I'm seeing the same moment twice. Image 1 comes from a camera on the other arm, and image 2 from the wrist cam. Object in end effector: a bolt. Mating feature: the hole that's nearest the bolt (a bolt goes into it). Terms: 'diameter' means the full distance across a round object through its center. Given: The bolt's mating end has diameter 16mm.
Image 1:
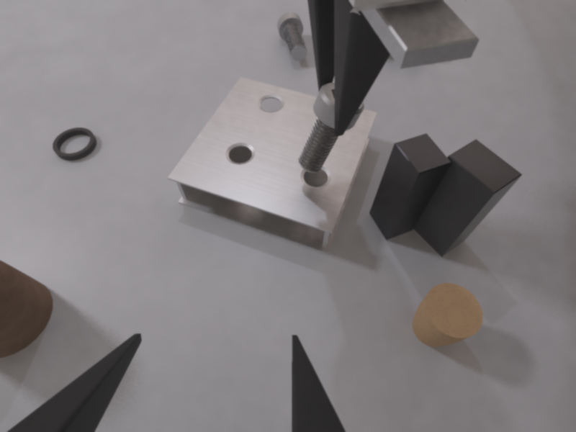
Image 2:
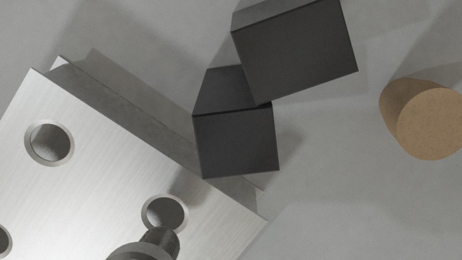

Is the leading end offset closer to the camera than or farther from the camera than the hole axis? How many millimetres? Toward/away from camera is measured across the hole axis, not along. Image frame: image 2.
farther, 4.7 mm

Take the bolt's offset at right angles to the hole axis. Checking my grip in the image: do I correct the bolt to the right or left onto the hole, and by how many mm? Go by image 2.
Left, 1.6 mm

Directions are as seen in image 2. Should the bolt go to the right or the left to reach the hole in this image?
The left

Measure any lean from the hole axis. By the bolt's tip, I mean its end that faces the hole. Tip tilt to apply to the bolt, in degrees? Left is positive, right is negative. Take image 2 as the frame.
+5°

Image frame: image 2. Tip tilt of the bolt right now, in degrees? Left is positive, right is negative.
-5°

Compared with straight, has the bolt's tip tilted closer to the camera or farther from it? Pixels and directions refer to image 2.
Farther from the camera.

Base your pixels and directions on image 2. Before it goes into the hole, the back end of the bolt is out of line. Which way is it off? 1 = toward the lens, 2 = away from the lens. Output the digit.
1
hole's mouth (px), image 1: [315, 176]
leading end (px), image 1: [309, 163]
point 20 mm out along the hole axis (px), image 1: [318, 155]
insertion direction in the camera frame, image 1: [-0.01, 0.54, 0.84]
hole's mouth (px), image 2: [165, 215]
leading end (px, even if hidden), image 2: [160, 245]
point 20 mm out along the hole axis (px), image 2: [156, 242]
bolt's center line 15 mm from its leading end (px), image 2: [153, 256]
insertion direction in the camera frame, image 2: [0.01, -0.32, 0.95]
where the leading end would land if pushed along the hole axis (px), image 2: [166, 225]
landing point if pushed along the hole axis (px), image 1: [308, 178]
